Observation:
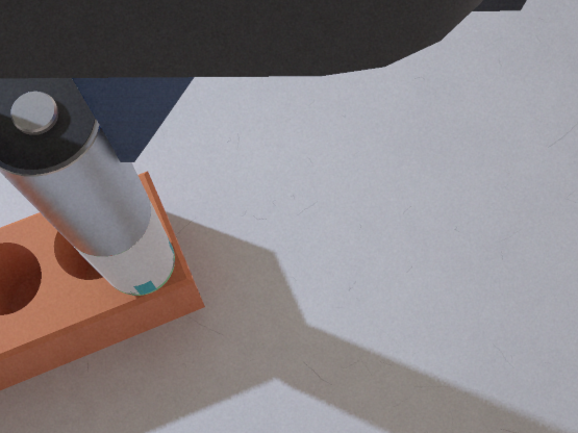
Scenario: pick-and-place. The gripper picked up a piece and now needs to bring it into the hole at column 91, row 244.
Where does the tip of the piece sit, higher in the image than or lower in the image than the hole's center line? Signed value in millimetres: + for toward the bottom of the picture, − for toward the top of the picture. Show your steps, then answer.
Tip at (139, 261), hole at (91, 244)
Gap along the axis ≈ 4.4 mm
Pushed straight in, it lands at (142, 266)
Its miss has a component of 22.1 px toward the bottom of the picture
Scale that way ≈ 3.17 px/mm
Offset = 22.1 / 3.17 = 7.0 mm
Answer: +7.0

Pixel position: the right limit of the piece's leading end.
(175, 261)

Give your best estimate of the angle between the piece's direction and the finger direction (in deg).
0

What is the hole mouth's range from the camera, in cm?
17.0 cm

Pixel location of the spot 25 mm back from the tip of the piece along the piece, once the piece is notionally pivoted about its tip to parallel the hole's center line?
(114, 226)

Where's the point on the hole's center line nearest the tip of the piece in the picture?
(86, 238)
